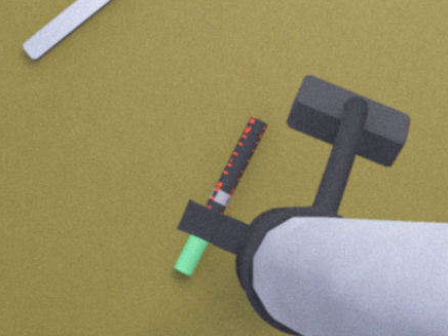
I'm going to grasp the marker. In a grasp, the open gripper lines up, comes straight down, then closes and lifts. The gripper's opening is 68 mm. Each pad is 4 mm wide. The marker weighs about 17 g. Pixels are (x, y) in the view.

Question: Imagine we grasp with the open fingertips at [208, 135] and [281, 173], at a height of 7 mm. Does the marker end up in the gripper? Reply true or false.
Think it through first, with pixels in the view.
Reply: Way in: clear.
The fingers overlap it by 9 mm from their tips.
Width at the pads: 15 mm
Once gripped, the pads press on it head-on.
Weight: about 17 g
Center of mass: [220, 196], 40 mm horizontally from the middle of where it's gripped
The pads can hold that.
Answer: true
